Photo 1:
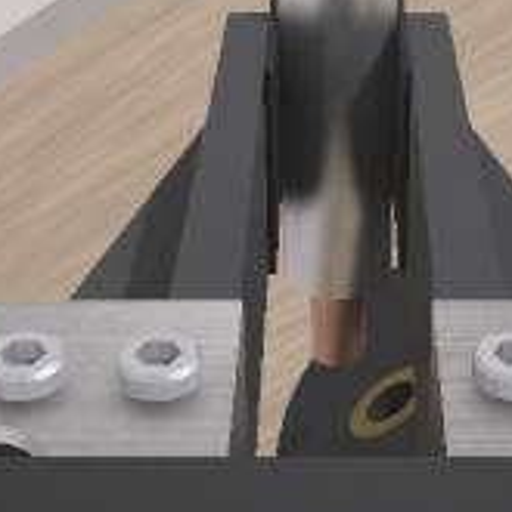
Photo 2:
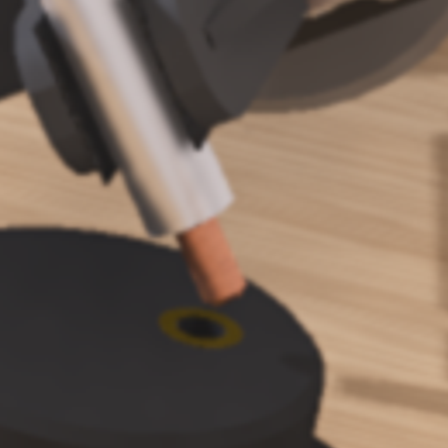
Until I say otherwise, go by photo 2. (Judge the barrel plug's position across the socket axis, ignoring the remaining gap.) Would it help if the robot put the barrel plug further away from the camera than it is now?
Yes

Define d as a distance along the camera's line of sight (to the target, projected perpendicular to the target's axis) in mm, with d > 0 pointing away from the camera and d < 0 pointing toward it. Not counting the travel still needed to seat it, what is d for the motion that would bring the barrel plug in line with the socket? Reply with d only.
3

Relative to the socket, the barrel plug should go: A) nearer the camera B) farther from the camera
B

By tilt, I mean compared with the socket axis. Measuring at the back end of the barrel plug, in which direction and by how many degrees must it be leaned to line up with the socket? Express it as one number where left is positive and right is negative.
-34°

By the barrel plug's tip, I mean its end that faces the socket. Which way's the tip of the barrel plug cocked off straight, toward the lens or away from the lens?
Toward

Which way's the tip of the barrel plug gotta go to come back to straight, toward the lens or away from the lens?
Away

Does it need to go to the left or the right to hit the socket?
left

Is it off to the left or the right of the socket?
right

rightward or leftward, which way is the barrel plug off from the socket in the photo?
rightward
